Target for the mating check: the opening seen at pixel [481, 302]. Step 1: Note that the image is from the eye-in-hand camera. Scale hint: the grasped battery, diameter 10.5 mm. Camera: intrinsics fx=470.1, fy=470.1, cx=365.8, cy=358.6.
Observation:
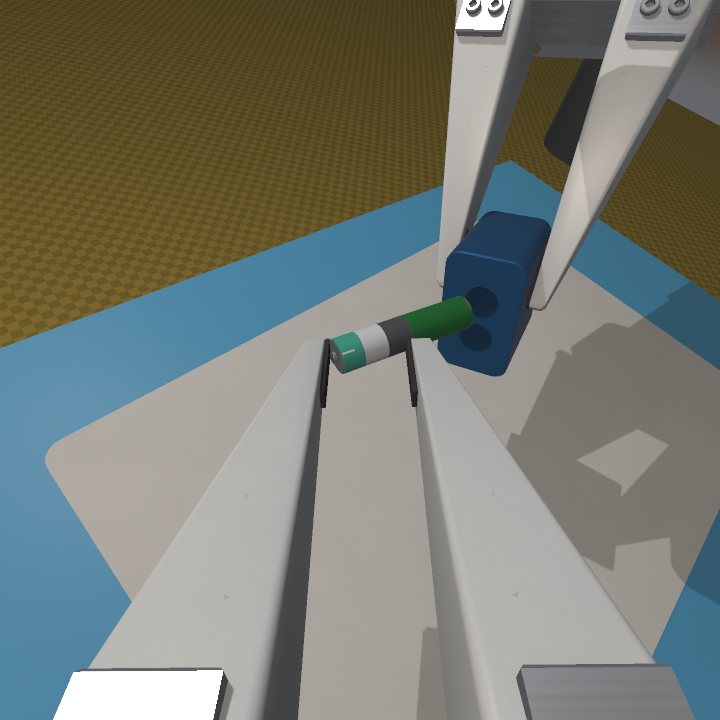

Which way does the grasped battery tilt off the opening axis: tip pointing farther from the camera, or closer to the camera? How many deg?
15° closer
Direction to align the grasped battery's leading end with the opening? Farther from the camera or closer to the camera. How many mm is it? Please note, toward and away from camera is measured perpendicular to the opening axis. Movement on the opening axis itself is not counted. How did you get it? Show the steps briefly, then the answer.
Tip at (463, 311), opening at (481, 302)
Gap along the axis ≈ 20.9 mm
Pushed straight in, it lands at (484, 282)
Its miss has a component of 19.4 px closer to the camera
Scale that way ≈ 2.5 px/mm
Offset = 19.4 / 2.5 = 7.8 mm
Final answer: 7.8 mm farther
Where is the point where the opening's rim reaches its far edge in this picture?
(472, 315)
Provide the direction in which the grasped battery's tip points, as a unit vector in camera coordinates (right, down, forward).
[0.88, -0.32, 0.34]
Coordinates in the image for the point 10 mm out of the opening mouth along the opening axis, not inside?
(471, 316)
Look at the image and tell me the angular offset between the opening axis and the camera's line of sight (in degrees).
33
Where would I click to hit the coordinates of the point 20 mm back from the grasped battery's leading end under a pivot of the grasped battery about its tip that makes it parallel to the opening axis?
(440, 346)
